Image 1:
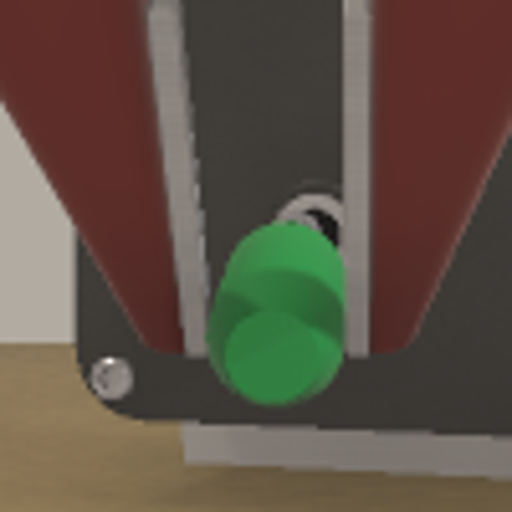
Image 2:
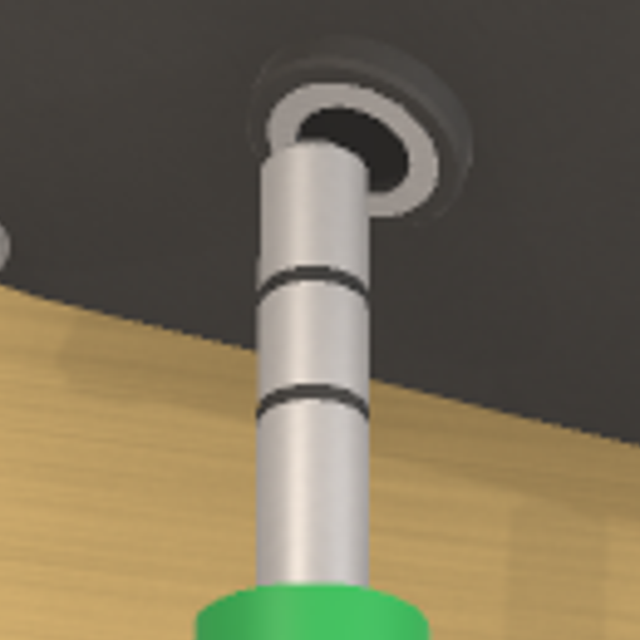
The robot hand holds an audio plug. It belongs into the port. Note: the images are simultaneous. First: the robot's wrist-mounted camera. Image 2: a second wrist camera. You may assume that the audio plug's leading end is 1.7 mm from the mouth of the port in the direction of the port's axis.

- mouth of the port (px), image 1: [314, 236]
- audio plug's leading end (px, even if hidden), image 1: [295, 234]
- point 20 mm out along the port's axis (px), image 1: [260, 240]
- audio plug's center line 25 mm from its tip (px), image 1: [287, 273]
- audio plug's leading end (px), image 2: [314, 162]
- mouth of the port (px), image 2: [353, 151]
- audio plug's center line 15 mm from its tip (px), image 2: [313, 387]
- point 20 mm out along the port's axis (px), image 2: [252, 412]
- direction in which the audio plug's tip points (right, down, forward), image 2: [0.00, -0.95, 0.30]
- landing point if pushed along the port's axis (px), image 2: [322, 141]
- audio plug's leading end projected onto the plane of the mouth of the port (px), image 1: [299, 234]
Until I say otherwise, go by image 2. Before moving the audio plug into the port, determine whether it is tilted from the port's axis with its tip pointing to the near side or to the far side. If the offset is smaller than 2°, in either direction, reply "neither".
near side
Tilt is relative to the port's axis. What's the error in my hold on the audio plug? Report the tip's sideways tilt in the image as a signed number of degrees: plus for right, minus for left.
-18°
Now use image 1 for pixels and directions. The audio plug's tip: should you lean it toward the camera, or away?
toward
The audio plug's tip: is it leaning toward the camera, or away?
away
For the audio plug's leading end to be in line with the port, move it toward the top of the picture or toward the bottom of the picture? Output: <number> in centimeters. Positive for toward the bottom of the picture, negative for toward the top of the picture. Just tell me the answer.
0.04
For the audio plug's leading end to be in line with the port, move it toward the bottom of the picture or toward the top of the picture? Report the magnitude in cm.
0.04 cm down
